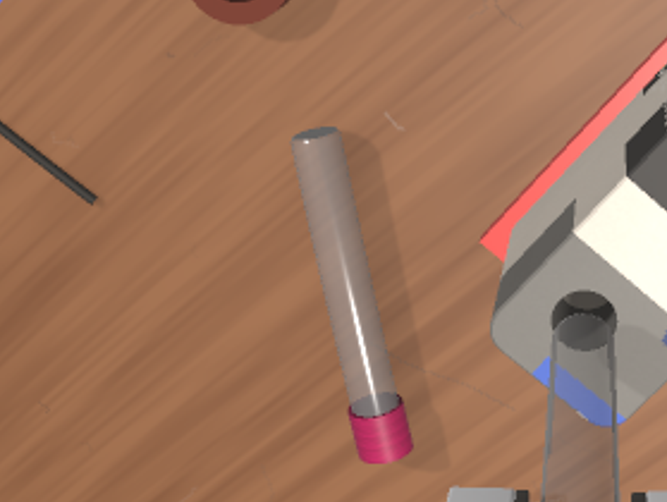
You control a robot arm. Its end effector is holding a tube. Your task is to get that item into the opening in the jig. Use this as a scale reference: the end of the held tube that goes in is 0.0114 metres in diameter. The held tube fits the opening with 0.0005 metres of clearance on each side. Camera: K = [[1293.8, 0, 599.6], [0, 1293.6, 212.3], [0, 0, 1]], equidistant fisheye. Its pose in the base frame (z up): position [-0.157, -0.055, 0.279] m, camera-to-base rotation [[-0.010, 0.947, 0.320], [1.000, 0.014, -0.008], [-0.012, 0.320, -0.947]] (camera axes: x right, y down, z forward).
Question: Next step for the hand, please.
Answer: It's lined up and straight, so guide it straight in.
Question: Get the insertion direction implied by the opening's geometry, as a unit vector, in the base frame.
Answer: [0.00, 0.00, -1.00]
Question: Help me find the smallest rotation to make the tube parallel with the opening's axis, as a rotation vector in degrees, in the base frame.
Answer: [1, -1, 0]
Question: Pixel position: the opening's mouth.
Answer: (584, 321)
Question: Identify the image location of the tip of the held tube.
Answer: (583, 339)
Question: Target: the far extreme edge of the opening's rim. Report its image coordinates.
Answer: (582, 351)
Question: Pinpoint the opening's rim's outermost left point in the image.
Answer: (551, 319)
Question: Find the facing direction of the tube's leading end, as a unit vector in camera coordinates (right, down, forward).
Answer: [0.00, -0.33, 0.94]
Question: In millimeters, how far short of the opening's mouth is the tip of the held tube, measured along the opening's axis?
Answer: 8.1 mm
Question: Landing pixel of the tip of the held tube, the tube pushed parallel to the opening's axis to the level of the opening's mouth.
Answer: (584, 322)
